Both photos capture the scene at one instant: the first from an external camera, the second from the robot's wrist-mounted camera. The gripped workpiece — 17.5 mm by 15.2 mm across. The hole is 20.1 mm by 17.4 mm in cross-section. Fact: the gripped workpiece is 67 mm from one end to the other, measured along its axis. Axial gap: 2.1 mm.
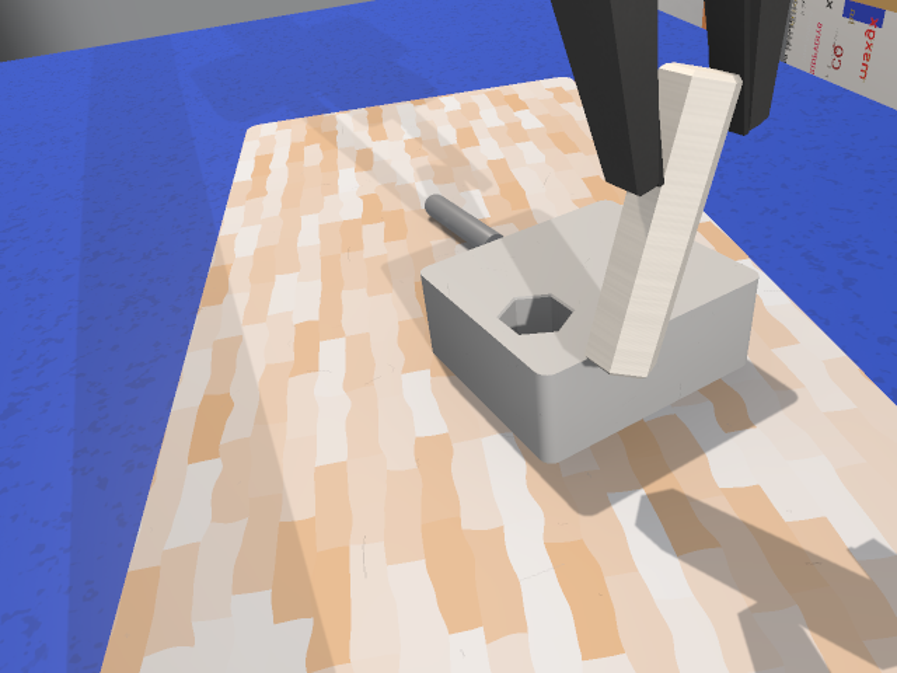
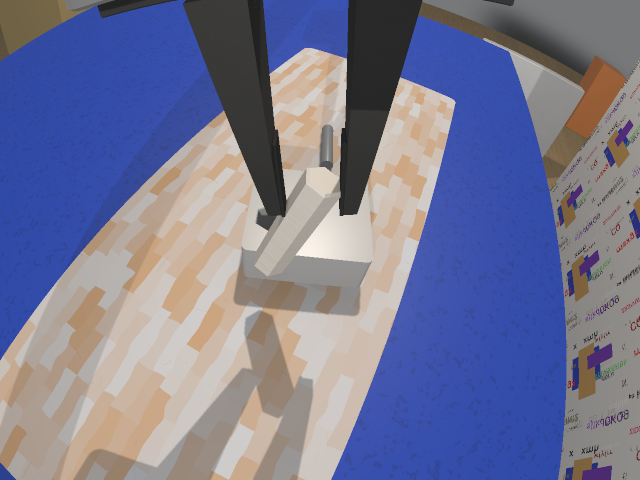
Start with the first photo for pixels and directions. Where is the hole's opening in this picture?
(535, 313)

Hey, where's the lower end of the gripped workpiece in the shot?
(619, 363)

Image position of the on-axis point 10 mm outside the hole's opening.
(533, 282)

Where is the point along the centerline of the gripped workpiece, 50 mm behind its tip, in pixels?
(678, 154)

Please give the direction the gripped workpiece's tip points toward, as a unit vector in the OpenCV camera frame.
[-0.15, 0.89, 0.43]

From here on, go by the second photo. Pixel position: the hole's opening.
(272, 217)

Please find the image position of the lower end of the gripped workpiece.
(268, 263)

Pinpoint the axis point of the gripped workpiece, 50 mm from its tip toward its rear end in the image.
(307, 205)

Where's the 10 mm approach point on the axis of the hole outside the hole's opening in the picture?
(272, 206)

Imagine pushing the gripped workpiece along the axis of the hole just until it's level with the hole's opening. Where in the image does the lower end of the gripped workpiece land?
(268, 265)

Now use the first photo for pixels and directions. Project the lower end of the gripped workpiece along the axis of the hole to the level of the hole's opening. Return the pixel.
(619, 370)

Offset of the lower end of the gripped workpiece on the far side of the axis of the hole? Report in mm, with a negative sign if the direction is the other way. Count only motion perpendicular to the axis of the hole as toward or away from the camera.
-25.3

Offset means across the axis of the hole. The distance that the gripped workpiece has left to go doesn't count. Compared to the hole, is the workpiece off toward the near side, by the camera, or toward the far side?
Toward the near side, 25.3 mm.

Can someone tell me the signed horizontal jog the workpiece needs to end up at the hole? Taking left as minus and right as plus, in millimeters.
-20.6 mm

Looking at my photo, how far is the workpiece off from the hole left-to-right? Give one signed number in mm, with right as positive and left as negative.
+20.6 mm

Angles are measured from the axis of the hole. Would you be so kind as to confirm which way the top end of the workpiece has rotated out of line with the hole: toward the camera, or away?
Away

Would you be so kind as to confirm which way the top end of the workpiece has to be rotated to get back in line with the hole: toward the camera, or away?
Toward

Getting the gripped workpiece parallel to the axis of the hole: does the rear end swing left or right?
left
